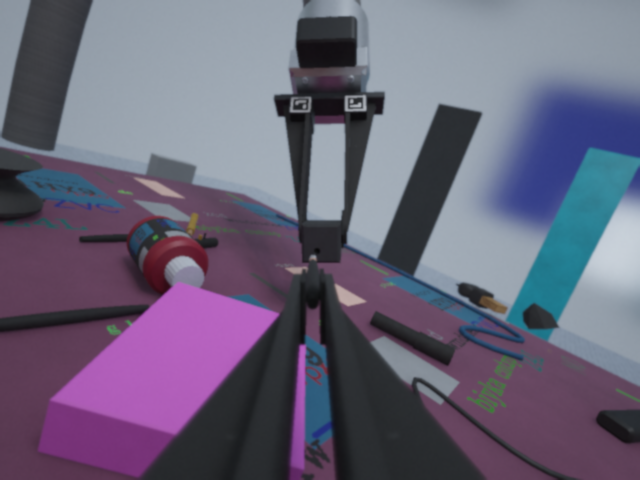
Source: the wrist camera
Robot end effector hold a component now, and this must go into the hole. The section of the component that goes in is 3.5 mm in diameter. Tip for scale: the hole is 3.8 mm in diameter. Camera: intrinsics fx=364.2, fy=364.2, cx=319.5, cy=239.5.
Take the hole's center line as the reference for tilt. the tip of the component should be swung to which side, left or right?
right

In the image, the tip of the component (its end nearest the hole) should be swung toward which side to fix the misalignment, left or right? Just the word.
right

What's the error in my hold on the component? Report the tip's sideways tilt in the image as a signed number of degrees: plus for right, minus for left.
-6°
